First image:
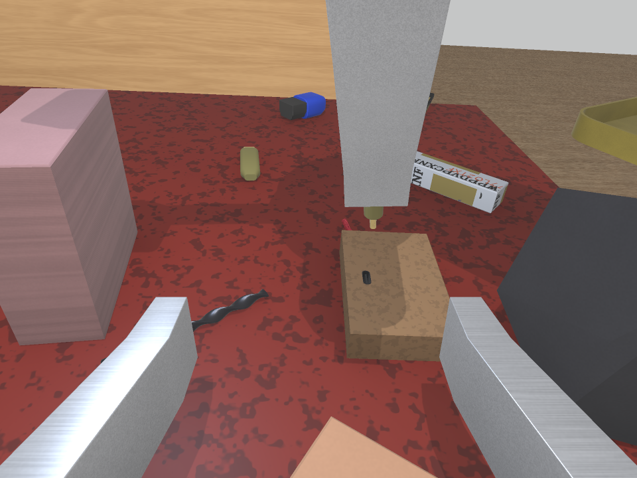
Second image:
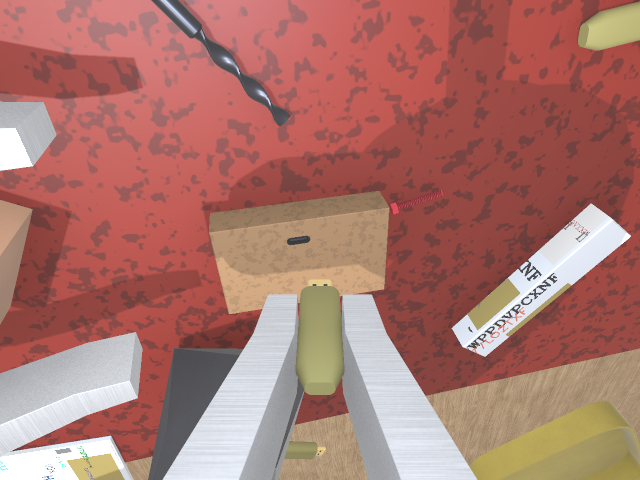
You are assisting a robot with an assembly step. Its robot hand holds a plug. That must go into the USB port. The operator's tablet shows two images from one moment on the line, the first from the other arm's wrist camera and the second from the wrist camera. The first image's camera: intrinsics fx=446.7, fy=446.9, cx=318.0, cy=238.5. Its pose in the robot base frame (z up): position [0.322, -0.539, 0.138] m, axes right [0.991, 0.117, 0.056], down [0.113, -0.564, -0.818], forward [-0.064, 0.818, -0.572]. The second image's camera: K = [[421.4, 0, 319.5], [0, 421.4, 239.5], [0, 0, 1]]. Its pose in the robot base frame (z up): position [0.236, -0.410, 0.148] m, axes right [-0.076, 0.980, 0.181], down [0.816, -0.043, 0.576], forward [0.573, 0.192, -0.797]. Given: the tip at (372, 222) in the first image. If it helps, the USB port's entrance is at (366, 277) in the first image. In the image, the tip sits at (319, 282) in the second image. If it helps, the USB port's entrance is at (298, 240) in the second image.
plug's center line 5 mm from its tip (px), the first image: (373, 213)
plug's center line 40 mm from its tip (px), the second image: (319, 370)
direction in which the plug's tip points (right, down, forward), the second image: [0.00, -0.49, 0.87]
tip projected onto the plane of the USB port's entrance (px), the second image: (307, 238)
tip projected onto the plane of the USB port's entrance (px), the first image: (365, 272)
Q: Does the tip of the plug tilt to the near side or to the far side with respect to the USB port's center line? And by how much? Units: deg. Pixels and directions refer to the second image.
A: far side, 8.3°
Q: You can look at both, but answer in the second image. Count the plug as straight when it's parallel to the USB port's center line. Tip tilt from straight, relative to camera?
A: 8.3° away from the camera.
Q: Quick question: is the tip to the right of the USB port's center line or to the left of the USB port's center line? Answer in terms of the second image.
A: right
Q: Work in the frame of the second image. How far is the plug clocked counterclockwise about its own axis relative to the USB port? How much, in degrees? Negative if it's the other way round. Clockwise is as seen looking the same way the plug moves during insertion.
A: -3.1
